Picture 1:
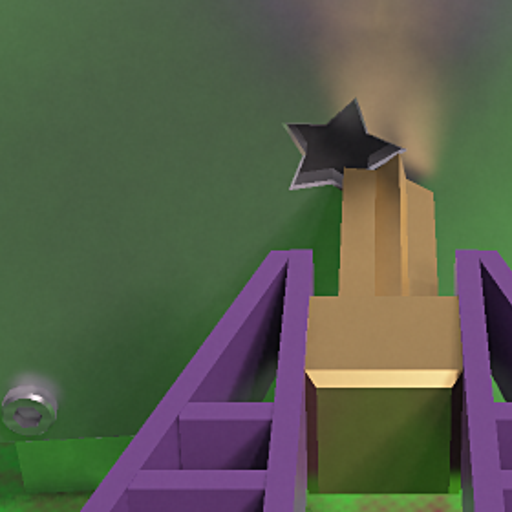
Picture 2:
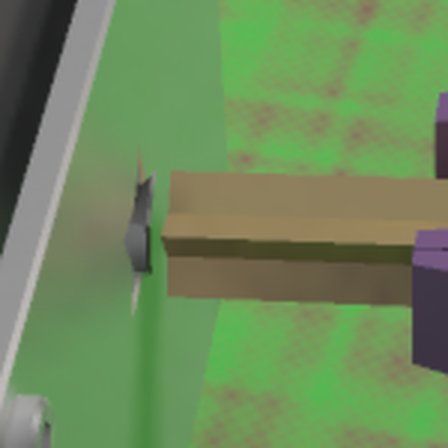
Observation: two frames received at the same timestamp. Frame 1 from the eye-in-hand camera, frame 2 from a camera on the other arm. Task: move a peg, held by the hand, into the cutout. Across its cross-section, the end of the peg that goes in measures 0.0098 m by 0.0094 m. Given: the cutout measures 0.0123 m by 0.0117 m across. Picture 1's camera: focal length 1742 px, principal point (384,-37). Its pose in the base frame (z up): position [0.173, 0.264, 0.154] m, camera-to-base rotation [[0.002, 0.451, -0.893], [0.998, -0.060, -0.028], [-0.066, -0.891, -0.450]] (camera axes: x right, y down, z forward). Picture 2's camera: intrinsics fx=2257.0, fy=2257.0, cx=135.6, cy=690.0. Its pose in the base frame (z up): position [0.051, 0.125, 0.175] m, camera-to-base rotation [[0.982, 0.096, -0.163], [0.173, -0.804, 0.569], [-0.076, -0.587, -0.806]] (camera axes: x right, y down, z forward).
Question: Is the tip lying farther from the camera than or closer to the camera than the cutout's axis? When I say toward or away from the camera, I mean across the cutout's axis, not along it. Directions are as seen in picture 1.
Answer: Farther
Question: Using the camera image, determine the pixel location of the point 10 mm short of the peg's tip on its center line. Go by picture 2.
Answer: (297,237)
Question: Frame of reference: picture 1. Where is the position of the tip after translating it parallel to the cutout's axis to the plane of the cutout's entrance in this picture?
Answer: (383,184)
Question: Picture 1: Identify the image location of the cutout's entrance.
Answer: (340,153)
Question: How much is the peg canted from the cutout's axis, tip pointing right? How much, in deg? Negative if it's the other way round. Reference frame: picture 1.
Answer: 0
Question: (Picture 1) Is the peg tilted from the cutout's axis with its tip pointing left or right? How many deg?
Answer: 0°
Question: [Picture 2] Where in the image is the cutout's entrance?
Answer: (140,230)
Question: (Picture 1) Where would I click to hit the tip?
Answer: (384,192)
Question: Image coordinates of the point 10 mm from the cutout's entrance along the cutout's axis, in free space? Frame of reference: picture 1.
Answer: (337,209)
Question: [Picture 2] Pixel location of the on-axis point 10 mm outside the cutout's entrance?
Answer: (269,238)
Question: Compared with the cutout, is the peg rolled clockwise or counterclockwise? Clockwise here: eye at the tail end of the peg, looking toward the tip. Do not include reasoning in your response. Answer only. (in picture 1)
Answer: Clockwise
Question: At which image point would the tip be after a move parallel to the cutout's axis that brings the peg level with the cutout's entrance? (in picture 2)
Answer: (154,232)
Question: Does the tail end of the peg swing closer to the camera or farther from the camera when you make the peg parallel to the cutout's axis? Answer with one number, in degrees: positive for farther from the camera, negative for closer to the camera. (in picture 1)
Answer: 2
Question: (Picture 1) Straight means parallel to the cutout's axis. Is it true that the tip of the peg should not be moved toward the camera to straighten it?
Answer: No
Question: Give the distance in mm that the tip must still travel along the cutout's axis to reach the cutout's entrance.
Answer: 2 mm
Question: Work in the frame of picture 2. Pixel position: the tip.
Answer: (172,233)
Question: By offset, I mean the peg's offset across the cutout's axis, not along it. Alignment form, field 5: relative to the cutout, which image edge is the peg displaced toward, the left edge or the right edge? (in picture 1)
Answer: Right edge
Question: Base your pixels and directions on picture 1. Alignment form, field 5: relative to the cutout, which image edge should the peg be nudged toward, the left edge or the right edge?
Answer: Left edge
